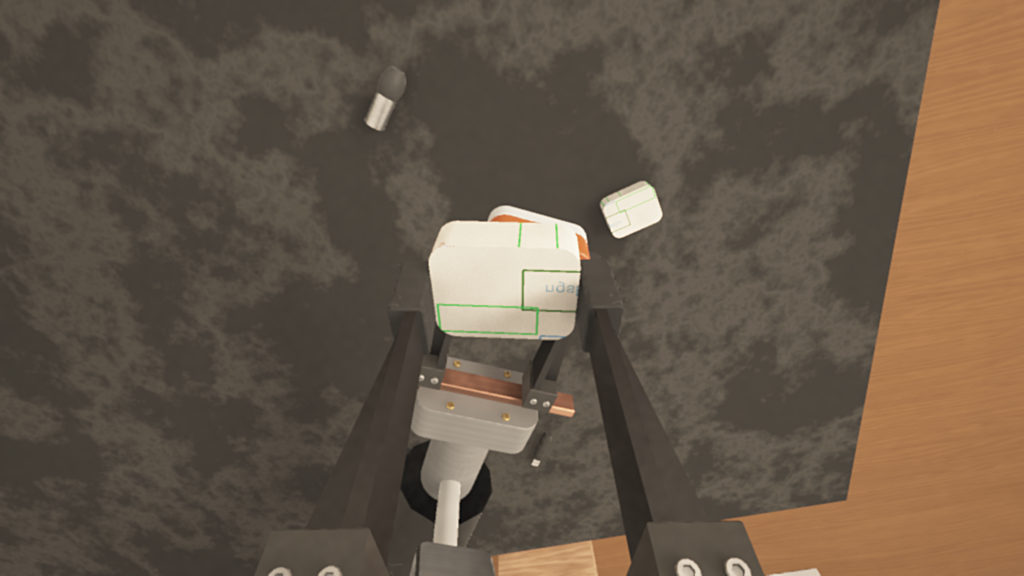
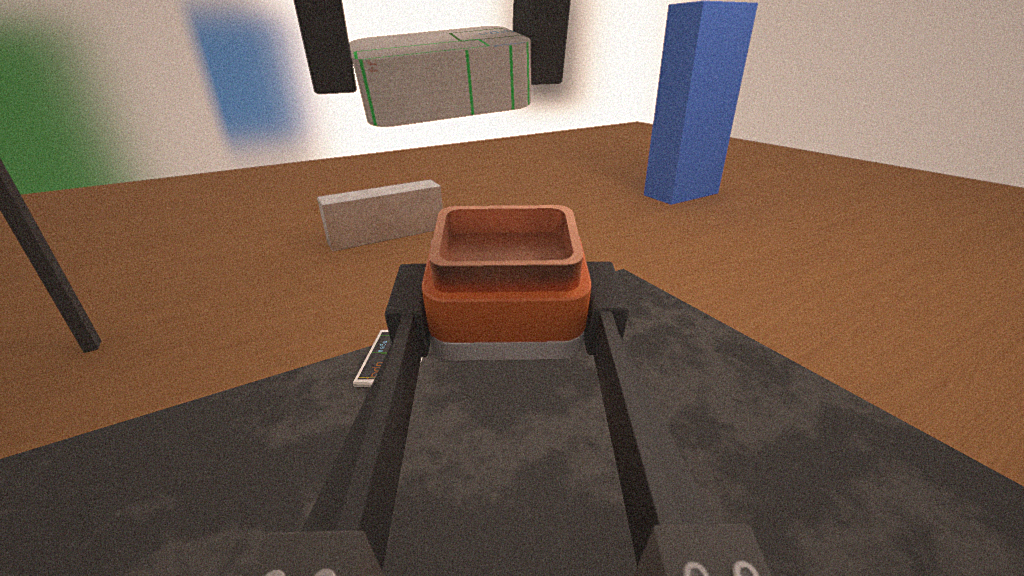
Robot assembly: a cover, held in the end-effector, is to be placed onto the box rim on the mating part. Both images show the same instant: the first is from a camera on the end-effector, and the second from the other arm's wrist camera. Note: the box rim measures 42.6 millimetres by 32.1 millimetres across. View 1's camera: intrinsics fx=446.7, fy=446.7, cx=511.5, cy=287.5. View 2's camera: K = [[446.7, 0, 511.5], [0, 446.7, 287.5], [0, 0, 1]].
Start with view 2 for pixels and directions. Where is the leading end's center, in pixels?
(444, 101)

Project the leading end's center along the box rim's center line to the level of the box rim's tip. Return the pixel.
(452, 188)

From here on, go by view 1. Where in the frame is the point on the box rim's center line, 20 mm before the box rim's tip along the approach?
(531, 319)

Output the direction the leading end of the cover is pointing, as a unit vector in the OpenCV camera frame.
[0.06, -0.58, 0.81]

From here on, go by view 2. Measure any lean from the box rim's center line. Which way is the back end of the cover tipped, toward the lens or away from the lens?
Away from the lens

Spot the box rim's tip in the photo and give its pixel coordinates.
(506, 232)

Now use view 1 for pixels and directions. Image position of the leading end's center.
(507, 268)

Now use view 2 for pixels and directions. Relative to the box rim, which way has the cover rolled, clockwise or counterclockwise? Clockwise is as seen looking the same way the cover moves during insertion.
Counterclockwise

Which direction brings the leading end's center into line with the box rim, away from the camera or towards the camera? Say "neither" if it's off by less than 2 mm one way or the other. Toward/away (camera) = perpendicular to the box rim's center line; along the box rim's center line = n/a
Towards

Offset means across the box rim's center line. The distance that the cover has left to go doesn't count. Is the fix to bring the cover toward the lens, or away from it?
Toward the lens, 30 mm.

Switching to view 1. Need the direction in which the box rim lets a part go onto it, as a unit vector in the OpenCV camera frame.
[0.03, -0.62, 0.79]

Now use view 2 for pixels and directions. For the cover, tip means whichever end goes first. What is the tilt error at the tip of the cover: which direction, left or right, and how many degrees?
Right, 2°

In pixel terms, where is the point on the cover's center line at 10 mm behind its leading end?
(439, 64)

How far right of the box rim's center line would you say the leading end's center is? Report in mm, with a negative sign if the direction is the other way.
-16

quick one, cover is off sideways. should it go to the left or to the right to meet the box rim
to the right

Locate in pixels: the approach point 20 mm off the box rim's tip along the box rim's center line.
(505, 169)

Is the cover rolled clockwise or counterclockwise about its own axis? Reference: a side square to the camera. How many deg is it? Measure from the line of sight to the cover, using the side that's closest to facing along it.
9° counterclockwise

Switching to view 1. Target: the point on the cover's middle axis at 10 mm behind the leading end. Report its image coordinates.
(505, 284)

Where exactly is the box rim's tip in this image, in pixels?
(531, 289)

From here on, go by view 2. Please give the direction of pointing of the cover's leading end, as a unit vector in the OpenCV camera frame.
[0.04, 0.79, 0.61]

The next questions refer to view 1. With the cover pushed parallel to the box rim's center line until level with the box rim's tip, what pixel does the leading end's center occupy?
(510, 226)

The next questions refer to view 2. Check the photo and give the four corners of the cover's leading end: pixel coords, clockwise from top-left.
(362, 95), (501, 78), (538, 106), (368, 130)

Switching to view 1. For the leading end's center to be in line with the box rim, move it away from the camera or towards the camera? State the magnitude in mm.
32 mm away

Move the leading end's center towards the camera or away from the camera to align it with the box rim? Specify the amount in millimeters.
32 mm away
